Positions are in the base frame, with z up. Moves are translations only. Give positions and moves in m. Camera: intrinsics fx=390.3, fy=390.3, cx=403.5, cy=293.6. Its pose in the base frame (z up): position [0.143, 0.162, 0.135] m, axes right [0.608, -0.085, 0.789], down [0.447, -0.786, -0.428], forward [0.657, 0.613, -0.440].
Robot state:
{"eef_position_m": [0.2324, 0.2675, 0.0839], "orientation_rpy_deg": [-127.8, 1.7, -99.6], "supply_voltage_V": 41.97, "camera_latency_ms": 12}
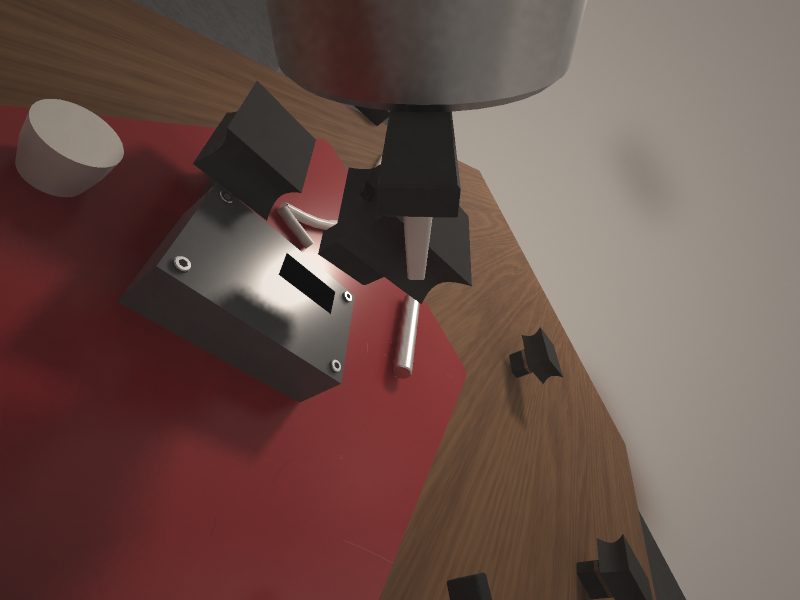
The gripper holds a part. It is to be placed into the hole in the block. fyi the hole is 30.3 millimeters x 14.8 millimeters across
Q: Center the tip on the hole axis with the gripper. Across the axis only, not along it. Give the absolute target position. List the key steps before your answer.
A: Now at [0.2324, 0.2675, 0.0839]
Move by [0.0017, 0.0012, 0.0000]
x: 0.2324 + 0.0017 = 0.2341
y: 0.2675 + 0.0012 = 0.2687
z: 0.0839 + 0.0000 = 0.0839
Final answer: [0.2341, 0.2687, 0.0839]
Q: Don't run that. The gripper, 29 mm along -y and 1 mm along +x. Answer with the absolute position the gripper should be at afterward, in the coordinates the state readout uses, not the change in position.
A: [0.2334, 0.2385, 0.0839]
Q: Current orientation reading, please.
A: [-127.8, 1.7, -99.6]
